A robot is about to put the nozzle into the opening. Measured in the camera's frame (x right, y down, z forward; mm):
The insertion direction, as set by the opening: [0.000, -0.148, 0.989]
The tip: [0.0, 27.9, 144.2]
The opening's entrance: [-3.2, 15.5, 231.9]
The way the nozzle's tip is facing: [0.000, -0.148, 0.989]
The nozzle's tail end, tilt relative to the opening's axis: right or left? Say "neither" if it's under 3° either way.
neither
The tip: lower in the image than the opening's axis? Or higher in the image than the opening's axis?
higher
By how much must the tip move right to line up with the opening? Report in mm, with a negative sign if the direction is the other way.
-3.2
